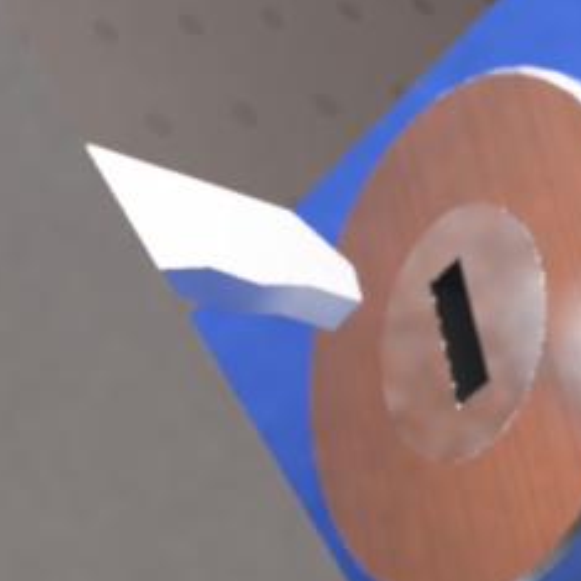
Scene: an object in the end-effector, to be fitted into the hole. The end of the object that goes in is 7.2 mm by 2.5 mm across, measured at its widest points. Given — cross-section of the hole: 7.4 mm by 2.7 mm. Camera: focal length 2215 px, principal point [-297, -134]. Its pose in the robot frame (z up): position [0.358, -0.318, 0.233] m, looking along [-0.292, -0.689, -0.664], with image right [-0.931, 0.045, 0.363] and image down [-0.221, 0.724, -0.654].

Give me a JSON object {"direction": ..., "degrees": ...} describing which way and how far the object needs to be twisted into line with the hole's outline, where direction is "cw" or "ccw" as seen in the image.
{"direction": "cw", "degrees": 6}
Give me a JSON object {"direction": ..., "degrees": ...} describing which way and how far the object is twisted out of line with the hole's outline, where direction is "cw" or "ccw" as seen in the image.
{"direction": "ccw", "degrees": 6}
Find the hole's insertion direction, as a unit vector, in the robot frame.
[-1.00, 0.09, 0.00]
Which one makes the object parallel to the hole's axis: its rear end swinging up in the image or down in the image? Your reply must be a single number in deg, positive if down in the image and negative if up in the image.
2
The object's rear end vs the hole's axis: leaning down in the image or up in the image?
Up
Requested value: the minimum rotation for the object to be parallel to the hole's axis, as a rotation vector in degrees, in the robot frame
[0, 2, 1]
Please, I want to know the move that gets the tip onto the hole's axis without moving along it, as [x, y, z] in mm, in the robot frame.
[0.0, 0.0, 0.0]
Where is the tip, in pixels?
[342, 299]
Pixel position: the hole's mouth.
[459, 330]
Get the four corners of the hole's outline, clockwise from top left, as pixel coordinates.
[429, 283], [460, 256], [491, 381], [458, 407]
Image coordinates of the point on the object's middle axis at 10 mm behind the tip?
[167, 242]
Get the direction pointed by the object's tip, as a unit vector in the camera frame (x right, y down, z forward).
[0.92, 0.32, 0.23]
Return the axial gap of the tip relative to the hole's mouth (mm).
7 mm
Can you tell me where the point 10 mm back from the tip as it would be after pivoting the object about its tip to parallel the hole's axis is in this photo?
[165, 249]
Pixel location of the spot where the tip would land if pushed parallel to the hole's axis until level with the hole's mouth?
[459, 331]
